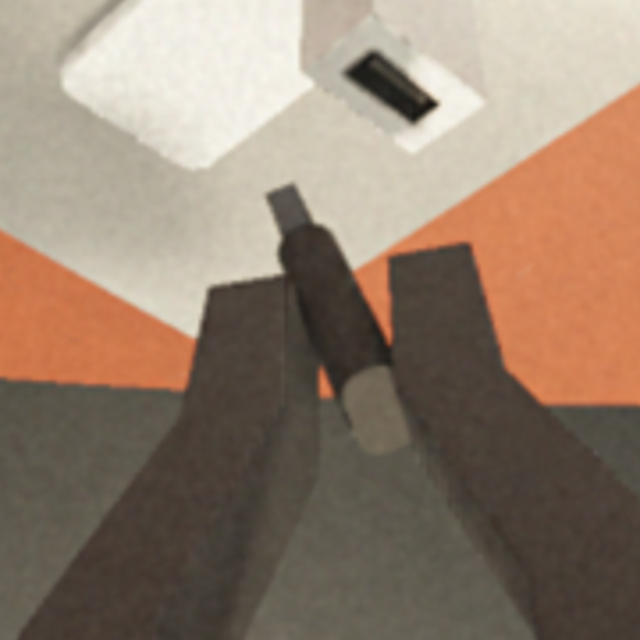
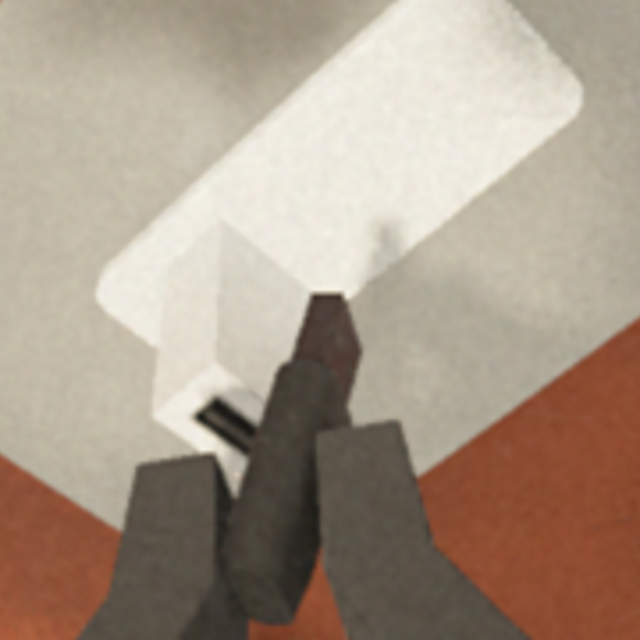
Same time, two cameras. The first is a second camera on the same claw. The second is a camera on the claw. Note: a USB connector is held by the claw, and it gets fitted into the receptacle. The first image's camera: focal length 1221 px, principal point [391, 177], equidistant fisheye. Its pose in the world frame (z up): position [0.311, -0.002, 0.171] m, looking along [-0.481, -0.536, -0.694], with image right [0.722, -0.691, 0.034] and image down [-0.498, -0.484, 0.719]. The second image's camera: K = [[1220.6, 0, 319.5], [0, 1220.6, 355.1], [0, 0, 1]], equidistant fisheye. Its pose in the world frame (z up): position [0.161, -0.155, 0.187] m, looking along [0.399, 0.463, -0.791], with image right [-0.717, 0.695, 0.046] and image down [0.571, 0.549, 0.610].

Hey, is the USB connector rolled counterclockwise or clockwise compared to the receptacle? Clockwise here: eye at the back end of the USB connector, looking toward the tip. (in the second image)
Clockwise
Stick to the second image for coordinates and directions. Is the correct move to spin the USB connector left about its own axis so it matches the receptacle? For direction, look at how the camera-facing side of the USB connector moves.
Yes
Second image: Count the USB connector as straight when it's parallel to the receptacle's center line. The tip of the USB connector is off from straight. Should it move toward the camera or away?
away
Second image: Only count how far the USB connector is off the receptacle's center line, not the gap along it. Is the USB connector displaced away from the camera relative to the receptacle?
No
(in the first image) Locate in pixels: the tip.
[291, 221]
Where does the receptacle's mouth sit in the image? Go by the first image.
[394, 88]
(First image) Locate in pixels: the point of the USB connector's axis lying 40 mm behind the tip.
[379, 410]
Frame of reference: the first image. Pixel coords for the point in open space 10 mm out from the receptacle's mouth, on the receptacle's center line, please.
[397, 145]
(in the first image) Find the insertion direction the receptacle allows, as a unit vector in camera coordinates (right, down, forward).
[-0.03, -0.72, 0.69]
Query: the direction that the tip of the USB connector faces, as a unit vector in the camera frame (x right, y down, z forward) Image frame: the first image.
[-0.30, -0.49, 0.82]
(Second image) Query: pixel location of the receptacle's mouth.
[237, 431]
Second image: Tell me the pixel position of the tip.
[337, 321]
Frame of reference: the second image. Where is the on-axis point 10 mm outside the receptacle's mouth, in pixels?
[236, 479]
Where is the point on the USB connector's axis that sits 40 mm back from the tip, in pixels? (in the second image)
[257, 596]
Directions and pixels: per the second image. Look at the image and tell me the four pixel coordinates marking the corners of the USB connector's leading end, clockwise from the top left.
[310, 289], [344, 290], [364, 351], [331, 350]
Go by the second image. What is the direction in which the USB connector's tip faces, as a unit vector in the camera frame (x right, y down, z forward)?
[0.23, -0.77, 0.59]
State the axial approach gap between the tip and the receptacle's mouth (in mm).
3.1 mm
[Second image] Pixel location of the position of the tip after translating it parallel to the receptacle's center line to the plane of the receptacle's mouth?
[336, 307]
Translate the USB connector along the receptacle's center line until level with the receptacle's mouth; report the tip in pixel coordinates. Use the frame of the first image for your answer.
[292, 204]
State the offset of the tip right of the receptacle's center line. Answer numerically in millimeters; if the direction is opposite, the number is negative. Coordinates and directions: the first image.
-13.4
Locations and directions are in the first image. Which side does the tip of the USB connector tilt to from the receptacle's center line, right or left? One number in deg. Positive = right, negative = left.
-15
